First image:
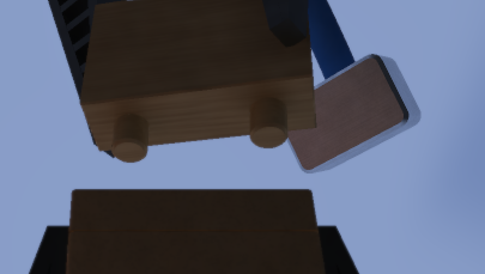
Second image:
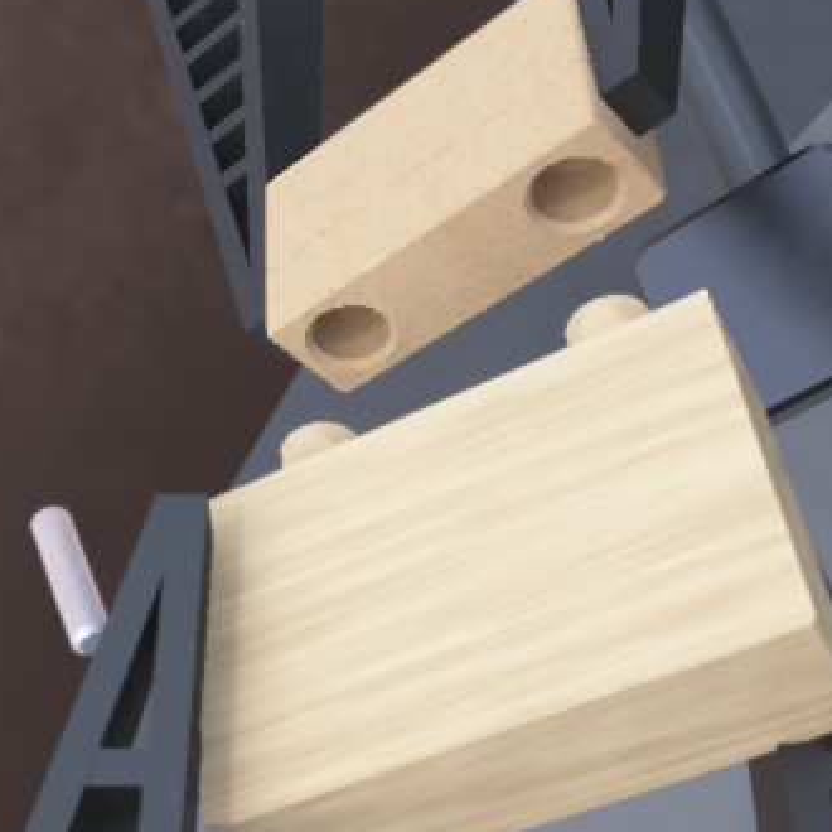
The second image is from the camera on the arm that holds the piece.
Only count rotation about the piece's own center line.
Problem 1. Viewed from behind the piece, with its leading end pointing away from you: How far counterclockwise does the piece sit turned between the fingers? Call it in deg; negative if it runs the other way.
+28
